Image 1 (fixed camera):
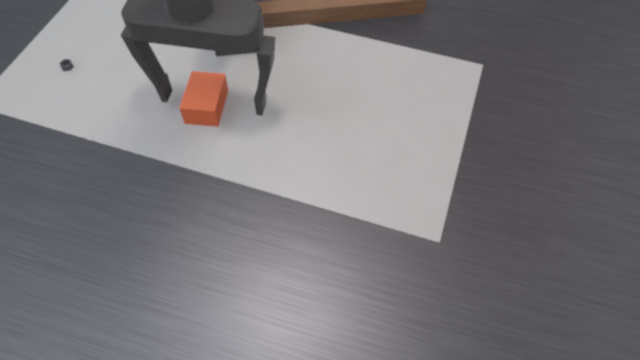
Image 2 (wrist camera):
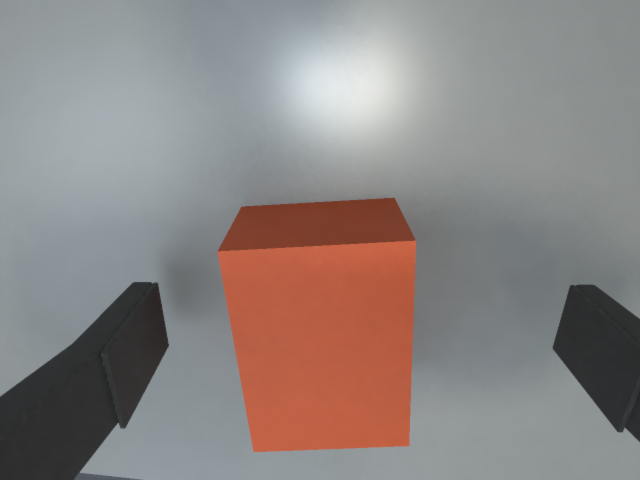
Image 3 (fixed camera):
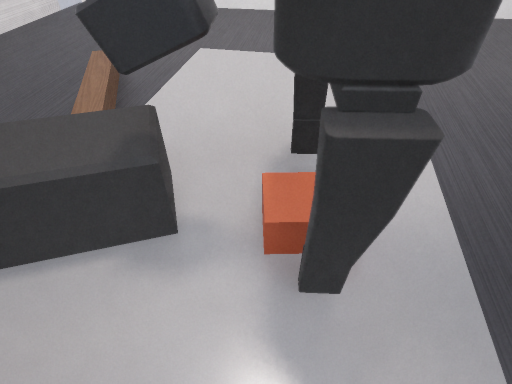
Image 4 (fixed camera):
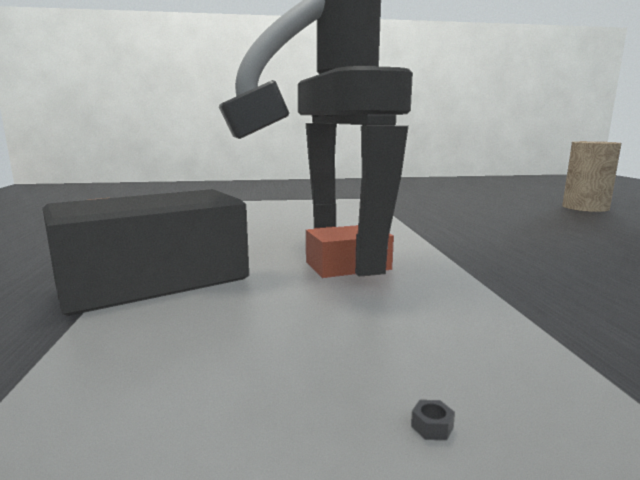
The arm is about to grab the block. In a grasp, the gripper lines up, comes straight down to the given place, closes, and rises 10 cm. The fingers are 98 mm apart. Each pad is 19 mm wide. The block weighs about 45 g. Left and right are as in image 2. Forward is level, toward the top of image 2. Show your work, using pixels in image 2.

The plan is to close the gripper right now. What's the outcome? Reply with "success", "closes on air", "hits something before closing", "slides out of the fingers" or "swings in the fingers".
Open fingertips: [164, 314] and [560, 317]
Their height above the table: 9 mm
Way in: clear.
The fingers overlap it by 17 mm from their tips.
Width at the pads: 36 mm
Once gripped, the pads press on it head-on.
Weight: about 45 g
Center of mass: [324, 324], 0 mm horizontally from the middle of where it's gripped
The pads can hold that.
Answer: success
